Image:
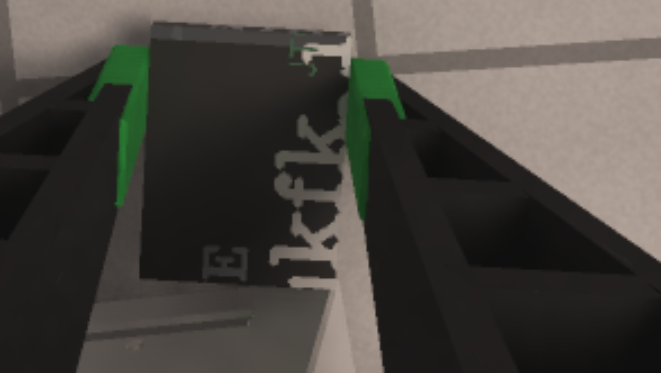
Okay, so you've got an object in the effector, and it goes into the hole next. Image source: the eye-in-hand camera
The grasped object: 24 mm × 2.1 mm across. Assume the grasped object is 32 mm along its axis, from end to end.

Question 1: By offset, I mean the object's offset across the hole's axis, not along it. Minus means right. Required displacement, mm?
12 mm

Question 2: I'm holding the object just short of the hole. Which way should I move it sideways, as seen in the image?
Left.

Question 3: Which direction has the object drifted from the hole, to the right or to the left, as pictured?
It has drifted to the right.

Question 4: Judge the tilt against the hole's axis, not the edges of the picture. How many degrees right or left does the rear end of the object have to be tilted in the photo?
12° left.

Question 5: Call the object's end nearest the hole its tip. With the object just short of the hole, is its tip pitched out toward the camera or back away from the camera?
Back away from the camera

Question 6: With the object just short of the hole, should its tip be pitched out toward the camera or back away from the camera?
Out toward the camera

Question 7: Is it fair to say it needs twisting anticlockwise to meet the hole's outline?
No
